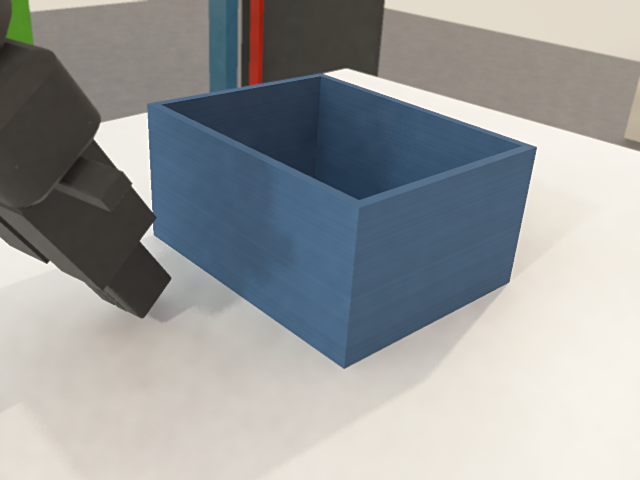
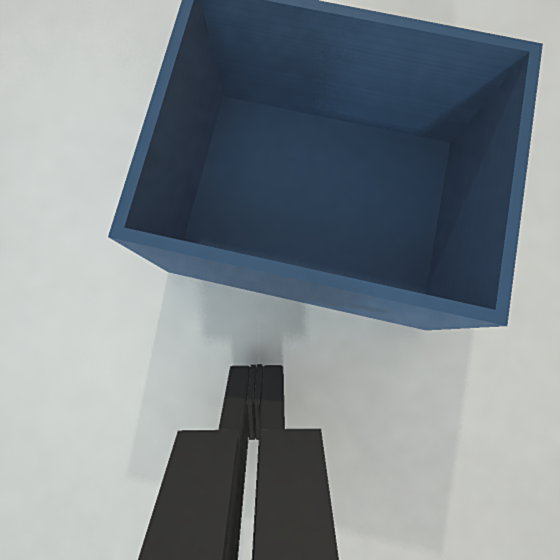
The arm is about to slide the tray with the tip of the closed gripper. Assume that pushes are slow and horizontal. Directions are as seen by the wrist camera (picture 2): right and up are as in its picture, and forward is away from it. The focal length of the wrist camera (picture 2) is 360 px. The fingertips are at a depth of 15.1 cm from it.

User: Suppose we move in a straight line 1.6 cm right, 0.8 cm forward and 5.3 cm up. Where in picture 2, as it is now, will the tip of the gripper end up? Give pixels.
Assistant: (294, 255)

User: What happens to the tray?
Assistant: It slides along with almost no turn.

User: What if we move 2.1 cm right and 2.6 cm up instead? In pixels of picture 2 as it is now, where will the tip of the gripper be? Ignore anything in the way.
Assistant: (306, 318)

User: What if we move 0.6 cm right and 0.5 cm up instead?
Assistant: (271, 369)

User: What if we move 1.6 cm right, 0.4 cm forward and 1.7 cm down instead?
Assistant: (296, 417)
